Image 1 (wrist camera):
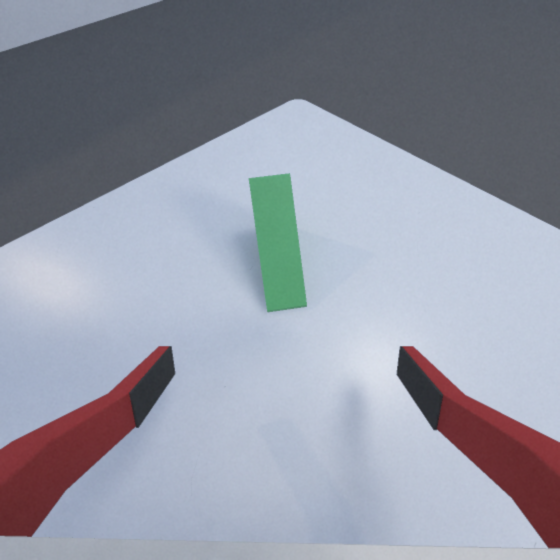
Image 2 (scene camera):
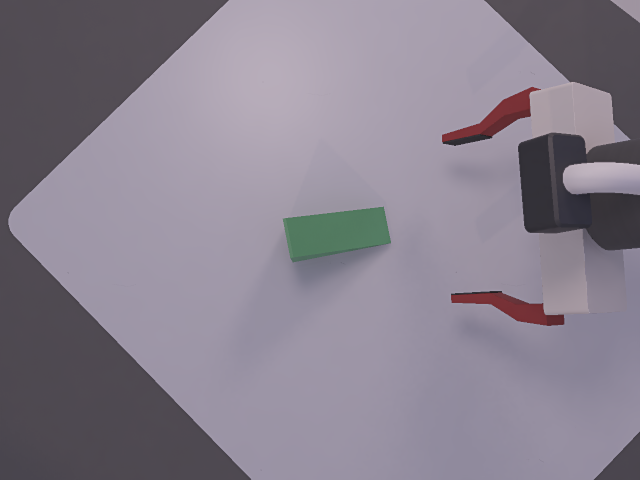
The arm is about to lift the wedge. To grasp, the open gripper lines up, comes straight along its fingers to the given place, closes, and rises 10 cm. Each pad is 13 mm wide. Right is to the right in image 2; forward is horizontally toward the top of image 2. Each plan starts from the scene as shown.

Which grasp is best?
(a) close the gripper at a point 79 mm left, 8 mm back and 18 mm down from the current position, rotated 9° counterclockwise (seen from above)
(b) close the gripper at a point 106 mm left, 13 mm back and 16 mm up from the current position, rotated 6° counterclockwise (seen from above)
(a)

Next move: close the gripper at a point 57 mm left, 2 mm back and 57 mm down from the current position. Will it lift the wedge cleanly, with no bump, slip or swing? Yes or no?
No

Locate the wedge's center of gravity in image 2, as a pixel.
(323, 235)

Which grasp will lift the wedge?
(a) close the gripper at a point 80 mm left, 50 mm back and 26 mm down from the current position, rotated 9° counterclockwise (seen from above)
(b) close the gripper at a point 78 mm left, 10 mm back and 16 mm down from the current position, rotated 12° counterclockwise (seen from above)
(b)

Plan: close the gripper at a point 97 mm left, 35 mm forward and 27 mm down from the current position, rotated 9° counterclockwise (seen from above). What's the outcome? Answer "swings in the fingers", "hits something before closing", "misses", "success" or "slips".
hits something before closing
